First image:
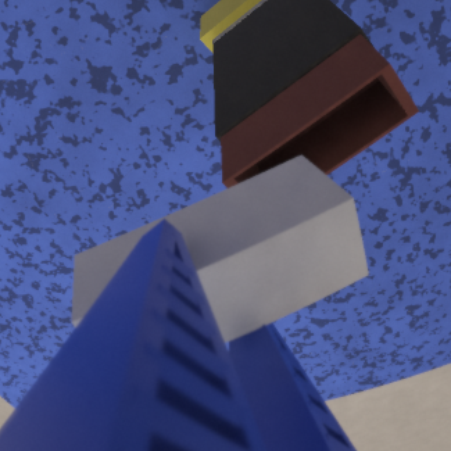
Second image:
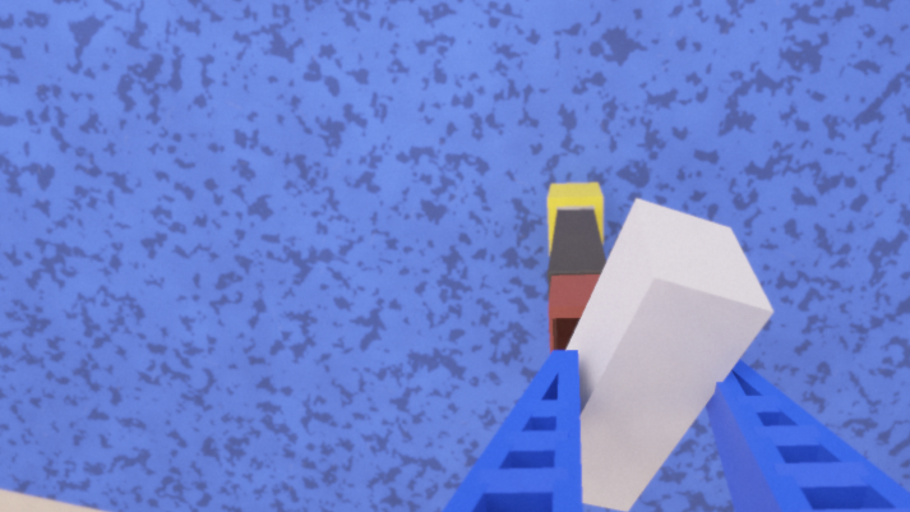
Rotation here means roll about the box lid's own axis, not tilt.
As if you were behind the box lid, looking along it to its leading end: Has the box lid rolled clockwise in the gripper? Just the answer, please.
yes
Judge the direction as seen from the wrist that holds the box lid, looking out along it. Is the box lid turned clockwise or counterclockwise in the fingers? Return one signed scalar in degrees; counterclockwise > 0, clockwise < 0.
-20
